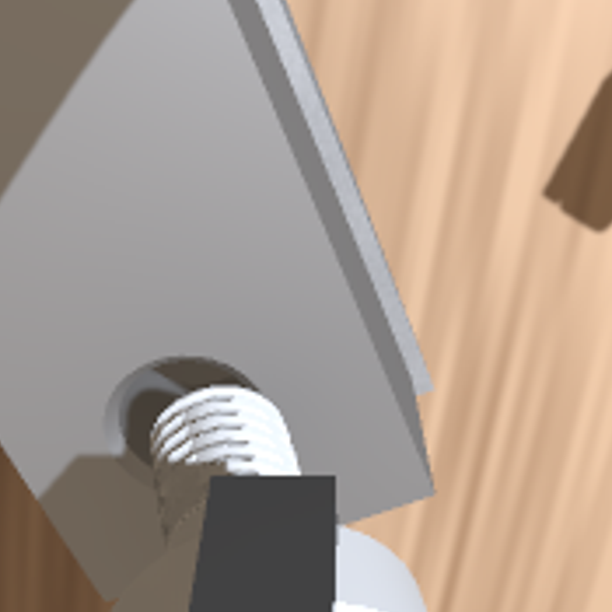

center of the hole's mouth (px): [187, 428]
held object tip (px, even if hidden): [218, 440]
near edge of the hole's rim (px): [190, 368]
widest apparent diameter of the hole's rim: 141 px
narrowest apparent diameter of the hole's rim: 116 px
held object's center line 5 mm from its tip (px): [224, 467]
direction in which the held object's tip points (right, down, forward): [-0.23, -0.61, 0.76]
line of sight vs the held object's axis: 38°
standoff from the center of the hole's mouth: 3.2 mm
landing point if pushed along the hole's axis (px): [218, 424]
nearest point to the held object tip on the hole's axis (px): [186, 444]

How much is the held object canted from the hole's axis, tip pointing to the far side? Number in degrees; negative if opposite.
-1

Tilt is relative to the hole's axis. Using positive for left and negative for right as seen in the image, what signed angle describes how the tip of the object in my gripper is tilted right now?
9°

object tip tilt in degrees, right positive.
-9

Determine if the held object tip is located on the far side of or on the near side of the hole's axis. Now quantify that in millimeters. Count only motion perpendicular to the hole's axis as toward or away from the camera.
near side, 0.8 mm
